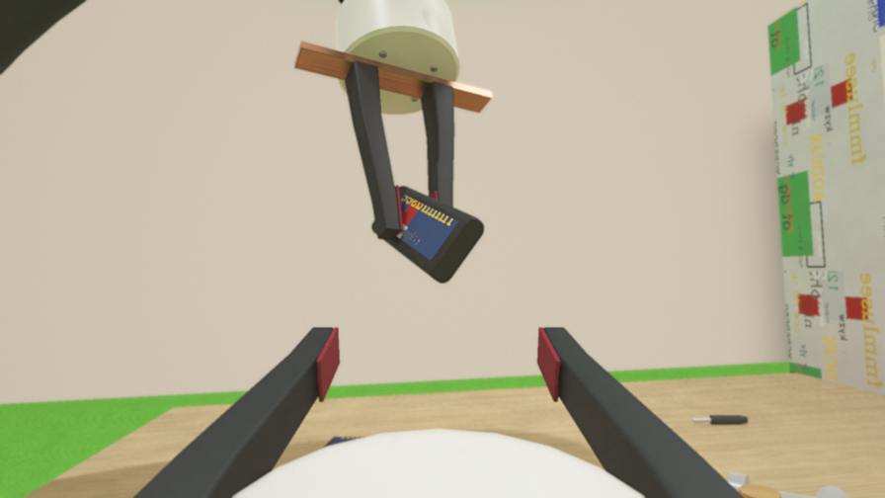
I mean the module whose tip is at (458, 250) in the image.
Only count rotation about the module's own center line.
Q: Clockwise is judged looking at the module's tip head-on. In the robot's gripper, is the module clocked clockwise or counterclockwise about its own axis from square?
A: Clockwise

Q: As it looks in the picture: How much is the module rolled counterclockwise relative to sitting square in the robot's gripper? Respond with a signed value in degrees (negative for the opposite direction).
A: -28

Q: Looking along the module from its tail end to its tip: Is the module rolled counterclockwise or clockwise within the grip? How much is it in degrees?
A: 28 deg counterclockwise

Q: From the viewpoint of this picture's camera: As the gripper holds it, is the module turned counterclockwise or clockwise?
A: Clockwise

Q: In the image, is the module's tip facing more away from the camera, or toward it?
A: Toward
